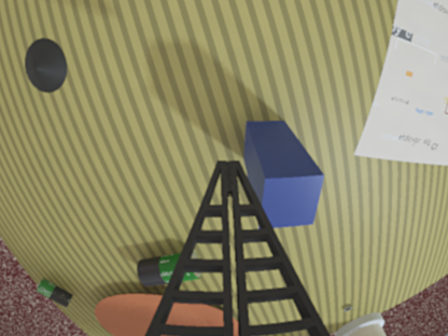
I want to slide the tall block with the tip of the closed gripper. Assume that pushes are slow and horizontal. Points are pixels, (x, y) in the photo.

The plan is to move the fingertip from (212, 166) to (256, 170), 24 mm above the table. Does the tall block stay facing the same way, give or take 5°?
No

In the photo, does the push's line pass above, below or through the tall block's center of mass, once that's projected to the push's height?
Below it

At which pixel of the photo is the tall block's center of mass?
(275, 165)

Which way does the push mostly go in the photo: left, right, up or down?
right
